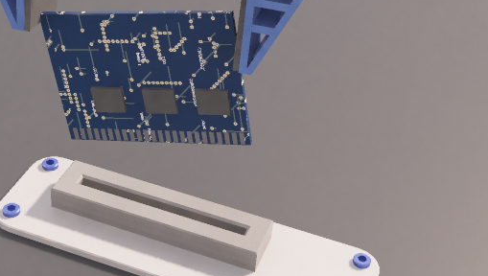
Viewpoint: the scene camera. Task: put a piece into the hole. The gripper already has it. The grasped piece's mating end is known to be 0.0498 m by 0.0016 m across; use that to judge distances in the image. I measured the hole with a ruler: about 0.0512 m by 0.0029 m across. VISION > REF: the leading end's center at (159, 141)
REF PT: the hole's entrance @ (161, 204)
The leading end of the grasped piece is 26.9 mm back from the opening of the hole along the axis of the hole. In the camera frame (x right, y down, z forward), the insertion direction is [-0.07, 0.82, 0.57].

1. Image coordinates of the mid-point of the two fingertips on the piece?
(140, 38)
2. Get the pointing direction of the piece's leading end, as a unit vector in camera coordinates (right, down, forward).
[0.13, 0.85, 0.51]
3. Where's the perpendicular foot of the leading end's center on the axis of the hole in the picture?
(164, 129)
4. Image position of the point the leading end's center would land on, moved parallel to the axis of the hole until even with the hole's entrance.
(156, 216)
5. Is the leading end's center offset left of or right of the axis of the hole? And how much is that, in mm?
Left, 1 mm
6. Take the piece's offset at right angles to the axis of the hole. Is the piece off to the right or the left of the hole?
It's off to the left.
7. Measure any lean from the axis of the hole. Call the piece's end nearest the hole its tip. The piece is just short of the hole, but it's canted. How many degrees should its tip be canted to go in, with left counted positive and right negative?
+12°
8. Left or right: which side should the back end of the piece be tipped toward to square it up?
Right
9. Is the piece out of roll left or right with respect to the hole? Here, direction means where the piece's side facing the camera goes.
Right
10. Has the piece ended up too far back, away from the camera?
No
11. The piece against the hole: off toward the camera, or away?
toward the camera
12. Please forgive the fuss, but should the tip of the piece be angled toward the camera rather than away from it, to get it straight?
No
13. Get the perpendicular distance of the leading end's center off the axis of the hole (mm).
5 mm
